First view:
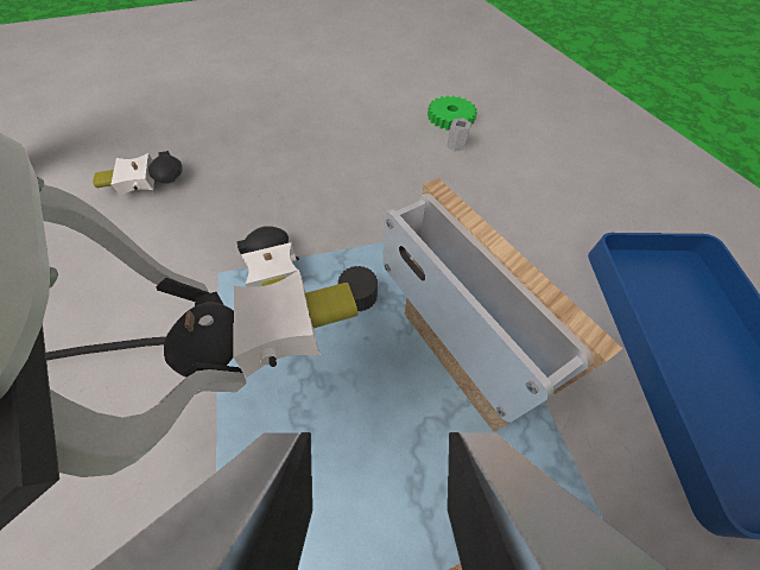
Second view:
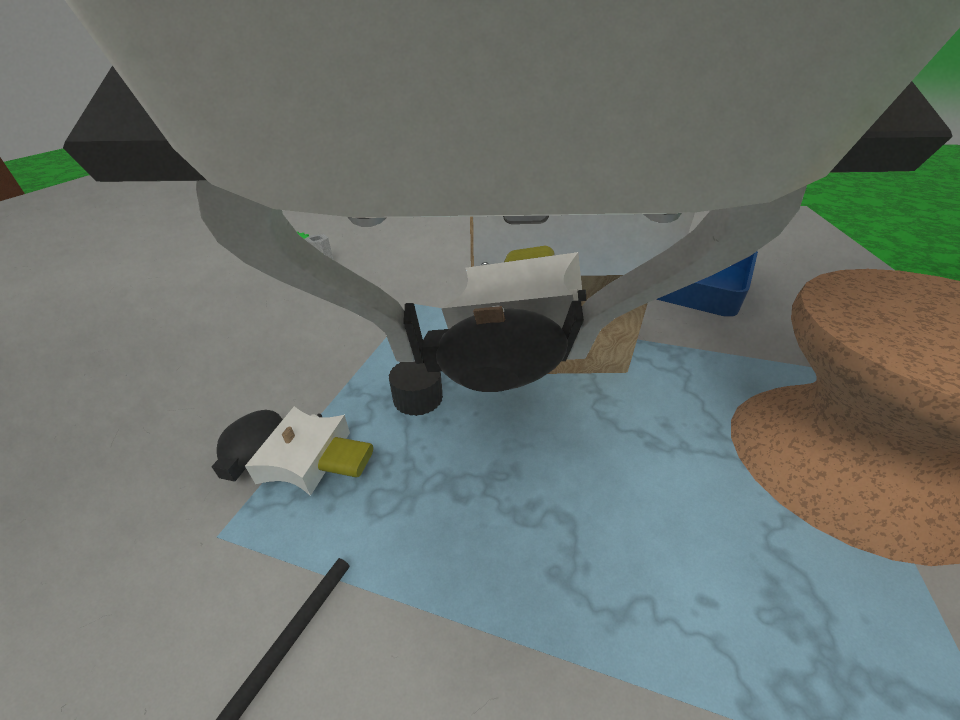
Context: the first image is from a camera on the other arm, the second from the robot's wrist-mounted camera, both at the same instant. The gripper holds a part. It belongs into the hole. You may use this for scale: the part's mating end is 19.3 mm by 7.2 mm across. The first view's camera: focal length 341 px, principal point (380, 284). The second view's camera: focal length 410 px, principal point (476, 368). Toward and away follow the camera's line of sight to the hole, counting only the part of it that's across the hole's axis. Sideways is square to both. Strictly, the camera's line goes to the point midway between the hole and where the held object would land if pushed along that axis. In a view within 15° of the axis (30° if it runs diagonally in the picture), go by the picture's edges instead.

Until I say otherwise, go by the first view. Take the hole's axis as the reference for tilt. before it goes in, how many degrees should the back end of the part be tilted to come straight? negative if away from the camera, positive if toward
+7°
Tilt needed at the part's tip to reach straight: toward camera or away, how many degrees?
Away, 7°
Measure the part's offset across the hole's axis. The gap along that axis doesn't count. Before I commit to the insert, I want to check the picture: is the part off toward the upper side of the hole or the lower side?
It's off toward the lower side in the picture.
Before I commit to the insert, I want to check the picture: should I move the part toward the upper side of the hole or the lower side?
Move it toward the upper side in the picture.
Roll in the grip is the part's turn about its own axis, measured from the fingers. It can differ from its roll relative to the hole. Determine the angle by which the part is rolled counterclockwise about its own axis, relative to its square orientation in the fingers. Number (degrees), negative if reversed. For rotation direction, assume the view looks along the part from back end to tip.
14
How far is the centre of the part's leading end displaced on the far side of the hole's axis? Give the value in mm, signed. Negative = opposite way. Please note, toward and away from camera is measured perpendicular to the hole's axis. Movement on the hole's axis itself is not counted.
5.8
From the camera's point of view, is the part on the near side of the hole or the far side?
The far side.
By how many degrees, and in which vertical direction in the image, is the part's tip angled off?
12° down
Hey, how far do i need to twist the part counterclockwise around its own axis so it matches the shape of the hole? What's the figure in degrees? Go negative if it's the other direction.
-14
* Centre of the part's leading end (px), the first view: (352, 298)
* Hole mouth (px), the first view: (411, 263)
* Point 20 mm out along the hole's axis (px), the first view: (374, 282)
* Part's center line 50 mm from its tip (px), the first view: (238, 329)
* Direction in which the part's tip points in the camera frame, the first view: [0.95, -0.25, 0.17]
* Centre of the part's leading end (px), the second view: (530, 256)
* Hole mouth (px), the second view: (526, 214)
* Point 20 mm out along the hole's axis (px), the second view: (531, 231)
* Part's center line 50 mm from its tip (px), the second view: (507, 323)
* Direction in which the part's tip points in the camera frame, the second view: [0.24, -0.62, 0.75]
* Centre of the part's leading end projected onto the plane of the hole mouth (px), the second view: (522, 227)
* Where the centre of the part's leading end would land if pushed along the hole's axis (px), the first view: (409, 268)
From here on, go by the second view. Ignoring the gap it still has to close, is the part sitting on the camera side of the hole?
No
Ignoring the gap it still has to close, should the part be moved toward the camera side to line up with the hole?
Yes
